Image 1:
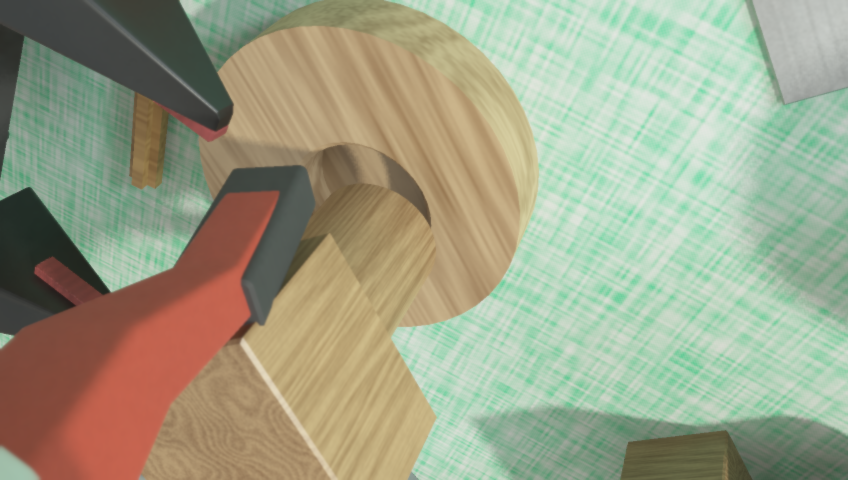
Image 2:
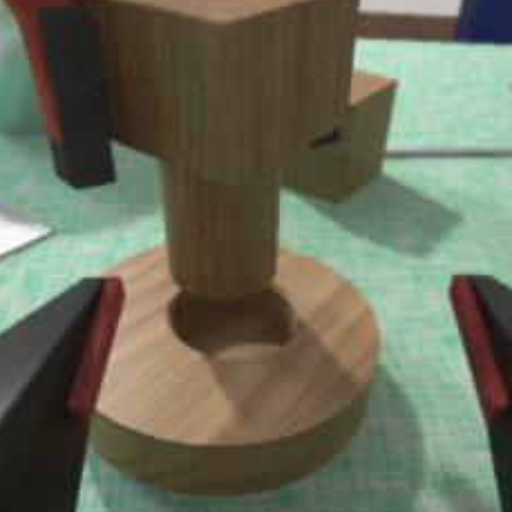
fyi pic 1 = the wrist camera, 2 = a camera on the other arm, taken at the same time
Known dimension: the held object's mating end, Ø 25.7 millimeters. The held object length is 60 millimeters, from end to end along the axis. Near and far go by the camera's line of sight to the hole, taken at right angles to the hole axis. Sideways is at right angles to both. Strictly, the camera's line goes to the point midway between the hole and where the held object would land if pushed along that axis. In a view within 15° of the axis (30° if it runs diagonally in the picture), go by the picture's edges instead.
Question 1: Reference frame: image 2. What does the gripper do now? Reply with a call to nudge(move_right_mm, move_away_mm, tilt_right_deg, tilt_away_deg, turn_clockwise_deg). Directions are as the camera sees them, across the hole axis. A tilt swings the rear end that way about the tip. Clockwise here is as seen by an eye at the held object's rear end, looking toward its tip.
nudge(2.9, -6.8, 2, 1, 0)
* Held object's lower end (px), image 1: (376, 239)
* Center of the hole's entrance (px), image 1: (360, 209)
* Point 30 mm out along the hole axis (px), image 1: (295, 295)
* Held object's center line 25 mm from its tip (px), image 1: (321, 313)
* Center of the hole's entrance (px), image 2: (234, 312)
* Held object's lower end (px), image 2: (223, 265)
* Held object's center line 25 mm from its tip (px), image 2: (220, 168)
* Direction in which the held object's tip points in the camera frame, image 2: [-0.03, 0.77, 0.63]
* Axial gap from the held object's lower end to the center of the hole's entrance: 0.88 cm
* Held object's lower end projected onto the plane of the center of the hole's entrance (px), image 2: (223, 295)
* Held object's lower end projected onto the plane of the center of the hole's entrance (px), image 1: (392, 215)

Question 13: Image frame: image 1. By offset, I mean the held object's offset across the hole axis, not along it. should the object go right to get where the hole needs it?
no
